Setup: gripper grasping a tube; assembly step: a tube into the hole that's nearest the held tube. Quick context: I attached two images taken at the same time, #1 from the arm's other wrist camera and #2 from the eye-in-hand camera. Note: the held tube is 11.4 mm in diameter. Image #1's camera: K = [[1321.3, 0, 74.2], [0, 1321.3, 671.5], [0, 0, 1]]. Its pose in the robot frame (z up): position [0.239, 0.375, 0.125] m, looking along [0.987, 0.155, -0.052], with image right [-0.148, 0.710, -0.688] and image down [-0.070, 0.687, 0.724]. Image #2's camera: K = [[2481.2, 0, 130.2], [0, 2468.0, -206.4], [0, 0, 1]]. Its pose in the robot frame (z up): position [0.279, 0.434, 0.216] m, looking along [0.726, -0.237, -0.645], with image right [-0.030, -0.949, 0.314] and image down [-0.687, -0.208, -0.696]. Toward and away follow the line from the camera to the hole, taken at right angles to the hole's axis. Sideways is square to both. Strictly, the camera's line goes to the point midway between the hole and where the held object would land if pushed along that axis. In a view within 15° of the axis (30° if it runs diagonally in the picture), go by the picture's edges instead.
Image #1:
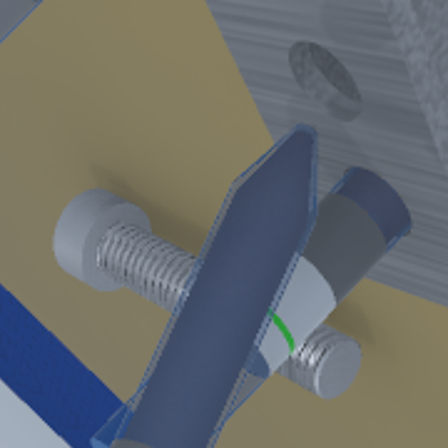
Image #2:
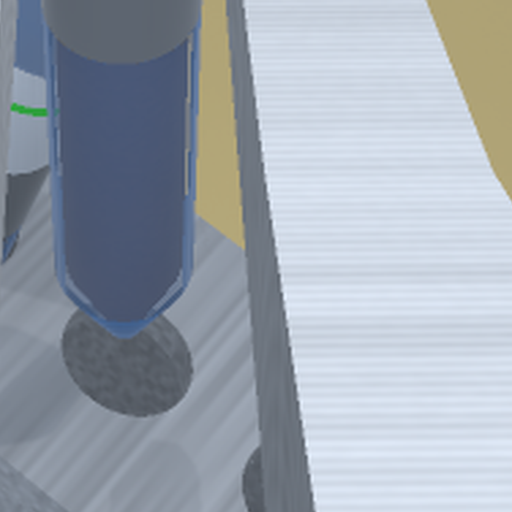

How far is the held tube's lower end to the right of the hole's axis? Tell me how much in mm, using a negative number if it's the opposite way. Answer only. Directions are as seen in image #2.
-1.6
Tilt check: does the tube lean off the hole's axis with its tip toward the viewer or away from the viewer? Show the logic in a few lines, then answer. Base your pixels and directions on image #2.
Tip at (124, 324)
30 mm back along its center line: (122, 124)
If it were straight, that would be at (245, 108)
The difference has a component of 60.2 px toward the viewer
At about 9.46 px/mm, that's 60.2 / 9.46 = 6.4 mm
Its tail end leans asin(6.4 / 30) = 12° that way, so its tip points away from the viewer
Final answer: away
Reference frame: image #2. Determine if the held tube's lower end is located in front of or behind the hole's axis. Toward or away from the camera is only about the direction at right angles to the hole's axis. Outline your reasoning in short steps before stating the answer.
Image #2: tip at (124, 324), hole at (127, 356)
Image #1: tip at (306, 130), hole at (325, 82)
Let g be the gap along the axis, d the offset away from image #2's camera, and s the offset to the right in image #2
s ≈ -1.6 mm
In image #2 it looks 2.2 mm out along the axis: 0.62 g + 0.78 d = 2.2
In image #1 it looks 5.2 mm out along the axis: 0.89 g + 0.41 d - 0.19 s = 5.2
Solving: g = 6.6 mm, d = -2.4 mm
Final answer: in front
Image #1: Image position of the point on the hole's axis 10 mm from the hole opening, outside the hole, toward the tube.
(270, 138)
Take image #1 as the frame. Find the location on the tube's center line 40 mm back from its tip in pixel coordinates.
(175, 419)
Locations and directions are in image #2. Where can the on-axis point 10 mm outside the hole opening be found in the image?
(164, 291)
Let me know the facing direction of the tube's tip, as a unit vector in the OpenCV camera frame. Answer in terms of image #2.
[0.00, 0.67, 0.74]
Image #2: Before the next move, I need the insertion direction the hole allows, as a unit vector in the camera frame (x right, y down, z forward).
[-0.31, 0.70, 0.65]
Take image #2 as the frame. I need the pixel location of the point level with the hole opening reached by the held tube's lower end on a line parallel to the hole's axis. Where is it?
(100, 367)
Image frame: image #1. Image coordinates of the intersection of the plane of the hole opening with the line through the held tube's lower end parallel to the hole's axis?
(343, 92)
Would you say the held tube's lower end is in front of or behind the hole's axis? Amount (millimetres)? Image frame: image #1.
in front, 1.6 mm
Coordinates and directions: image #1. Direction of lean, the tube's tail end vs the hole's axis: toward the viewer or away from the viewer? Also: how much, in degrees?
toward, 5 degrees
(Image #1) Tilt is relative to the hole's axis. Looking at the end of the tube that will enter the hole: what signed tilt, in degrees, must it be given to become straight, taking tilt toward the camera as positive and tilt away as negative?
5°
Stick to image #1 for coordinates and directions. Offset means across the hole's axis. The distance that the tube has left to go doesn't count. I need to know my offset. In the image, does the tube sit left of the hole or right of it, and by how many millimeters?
Right of it, 2.5 mm
